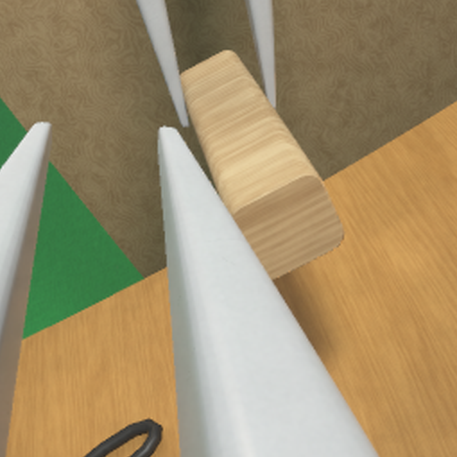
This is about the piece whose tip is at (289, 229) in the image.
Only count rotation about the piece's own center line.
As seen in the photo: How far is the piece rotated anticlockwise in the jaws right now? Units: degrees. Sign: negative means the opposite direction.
+17
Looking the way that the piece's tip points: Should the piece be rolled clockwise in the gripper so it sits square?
No
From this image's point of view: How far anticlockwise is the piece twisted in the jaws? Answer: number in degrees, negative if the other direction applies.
+17
